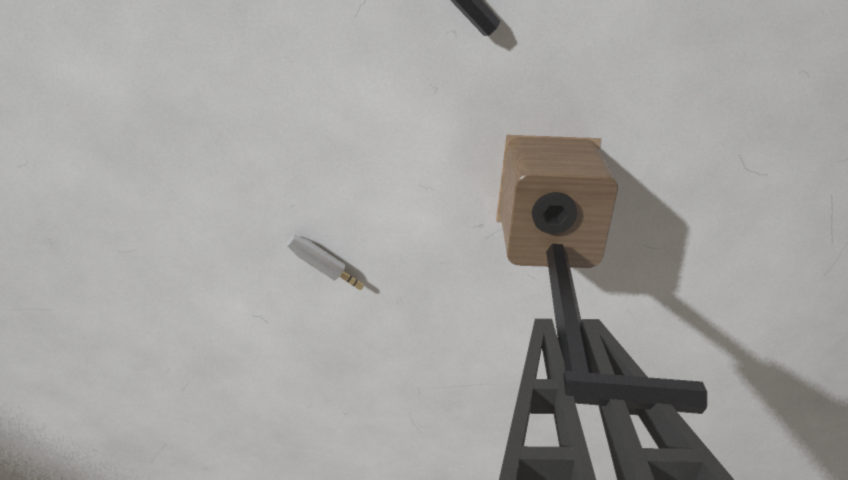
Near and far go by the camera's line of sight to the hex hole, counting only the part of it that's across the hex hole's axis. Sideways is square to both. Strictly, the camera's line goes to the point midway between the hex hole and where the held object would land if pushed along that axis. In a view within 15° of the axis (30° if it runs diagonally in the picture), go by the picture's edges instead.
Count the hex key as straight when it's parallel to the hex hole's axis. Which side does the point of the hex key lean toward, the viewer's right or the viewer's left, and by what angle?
The viewer's right, 3°
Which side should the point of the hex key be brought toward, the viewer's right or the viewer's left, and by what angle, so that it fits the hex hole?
The viewer's left, 3°
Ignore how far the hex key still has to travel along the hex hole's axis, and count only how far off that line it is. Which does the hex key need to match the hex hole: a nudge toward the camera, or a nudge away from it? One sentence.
It needs a nudge toward the camera.
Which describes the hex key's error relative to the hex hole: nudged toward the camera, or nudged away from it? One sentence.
It's nudged away from the camera.
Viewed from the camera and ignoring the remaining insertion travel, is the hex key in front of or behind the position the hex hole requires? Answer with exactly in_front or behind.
behind
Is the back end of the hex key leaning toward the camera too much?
Yes
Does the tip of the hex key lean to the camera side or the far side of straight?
It leans to the far side, by 10°.
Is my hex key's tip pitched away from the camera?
Yes.
